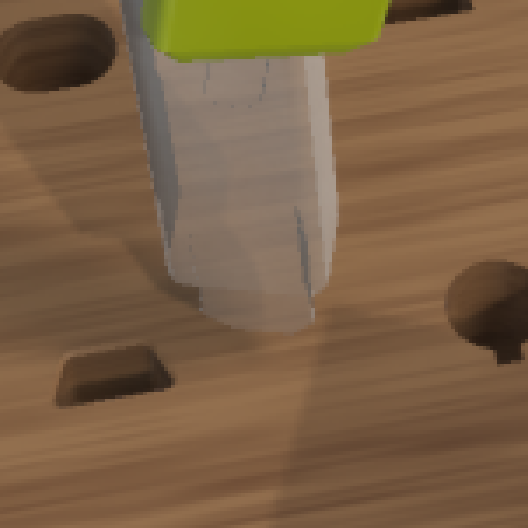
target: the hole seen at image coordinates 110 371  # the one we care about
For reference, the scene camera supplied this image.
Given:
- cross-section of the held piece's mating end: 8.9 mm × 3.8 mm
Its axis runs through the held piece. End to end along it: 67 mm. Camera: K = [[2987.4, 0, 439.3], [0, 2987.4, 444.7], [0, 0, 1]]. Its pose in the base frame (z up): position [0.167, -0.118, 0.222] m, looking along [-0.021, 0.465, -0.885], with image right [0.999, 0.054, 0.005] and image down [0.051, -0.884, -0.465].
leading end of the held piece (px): (264, 319)
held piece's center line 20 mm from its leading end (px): (245, 182)
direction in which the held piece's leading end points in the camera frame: [0.02, 0.46, 0.89]
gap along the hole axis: 5 mm
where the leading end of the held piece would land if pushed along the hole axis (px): (266, 348)
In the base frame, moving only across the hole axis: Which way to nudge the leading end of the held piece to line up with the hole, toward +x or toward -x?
-x
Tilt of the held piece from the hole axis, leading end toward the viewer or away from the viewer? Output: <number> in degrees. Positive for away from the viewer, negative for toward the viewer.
0
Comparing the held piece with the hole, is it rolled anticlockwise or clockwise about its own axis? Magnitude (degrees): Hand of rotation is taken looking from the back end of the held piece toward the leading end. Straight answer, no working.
18° clockwise
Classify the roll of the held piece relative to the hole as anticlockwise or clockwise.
clockwise
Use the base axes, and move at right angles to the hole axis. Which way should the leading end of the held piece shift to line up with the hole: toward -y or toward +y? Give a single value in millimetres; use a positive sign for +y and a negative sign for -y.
-3
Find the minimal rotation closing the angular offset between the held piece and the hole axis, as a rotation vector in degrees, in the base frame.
[0, 1, 0]
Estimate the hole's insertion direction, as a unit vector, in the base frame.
[0.00, 0.00, -1.00]
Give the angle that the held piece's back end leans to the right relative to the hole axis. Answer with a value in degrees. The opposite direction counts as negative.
-1
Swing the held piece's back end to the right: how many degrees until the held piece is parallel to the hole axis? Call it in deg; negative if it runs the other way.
1
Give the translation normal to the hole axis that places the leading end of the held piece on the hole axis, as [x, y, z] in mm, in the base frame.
[-12.3, -2.9, 0.0]
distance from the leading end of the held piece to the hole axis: 13 mm
